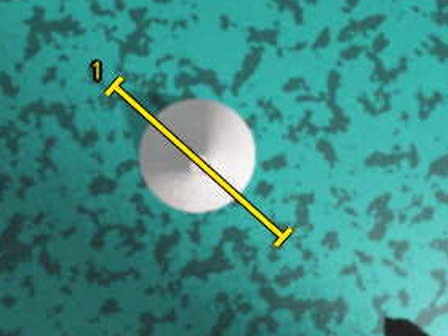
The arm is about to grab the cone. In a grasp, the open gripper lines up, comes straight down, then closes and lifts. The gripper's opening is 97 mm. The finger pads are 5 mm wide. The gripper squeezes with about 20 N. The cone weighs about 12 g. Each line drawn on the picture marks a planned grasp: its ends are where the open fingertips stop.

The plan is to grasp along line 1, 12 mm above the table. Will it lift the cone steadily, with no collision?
No.
